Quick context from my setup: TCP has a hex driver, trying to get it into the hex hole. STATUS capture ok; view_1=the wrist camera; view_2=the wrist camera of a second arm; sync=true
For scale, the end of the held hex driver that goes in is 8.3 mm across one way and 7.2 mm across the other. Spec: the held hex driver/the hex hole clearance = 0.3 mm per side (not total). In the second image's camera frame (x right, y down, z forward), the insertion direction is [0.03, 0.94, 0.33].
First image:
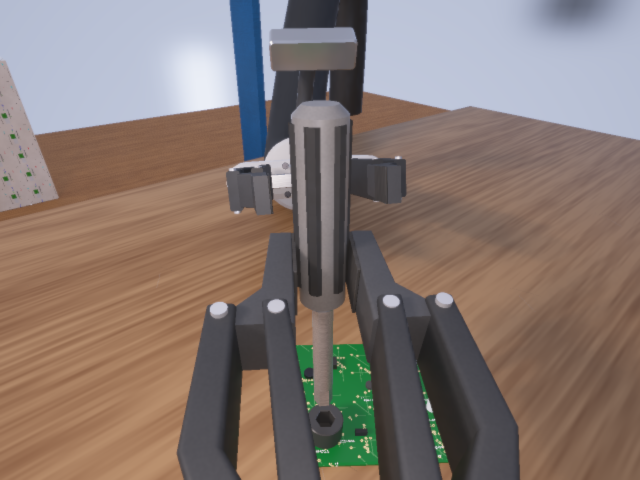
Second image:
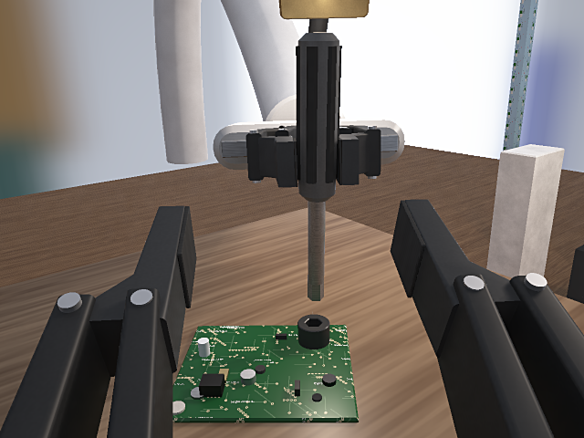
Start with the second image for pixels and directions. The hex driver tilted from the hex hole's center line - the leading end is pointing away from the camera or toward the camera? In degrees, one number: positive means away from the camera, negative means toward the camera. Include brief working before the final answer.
If it were straight, the hex driver would be seen about 61° from end-on
It's seen about 58° from end-on
Its top leans 61 - 58 = 3° toward the camera, so its leading end points away from the camera
Answer: +3
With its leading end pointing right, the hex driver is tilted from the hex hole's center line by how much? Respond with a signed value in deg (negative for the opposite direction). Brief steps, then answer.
Leading end at (315, 297)
50 mm back along its center line: (316, 207)
If it were straight, that would be at (313, 205)
The difference has a component of 2.8 px right
At about 2.1 px/mm, that's 2.8 / 2.1 = 1.3 mm
Its top leans asin(1.3 / 50) = 1° that way, so its leading end points left
Answer: -1
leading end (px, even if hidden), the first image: (323, 399)
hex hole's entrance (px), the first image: (325, 418)
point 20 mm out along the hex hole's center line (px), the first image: (326, 391)
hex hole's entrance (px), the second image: (313, 322)
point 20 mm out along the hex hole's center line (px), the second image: (312, 288)
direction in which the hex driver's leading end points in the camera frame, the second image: [0.01, 0.92, 0.39]
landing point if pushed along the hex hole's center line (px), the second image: (316, 322)
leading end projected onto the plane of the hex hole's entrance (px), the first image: (322, 418)
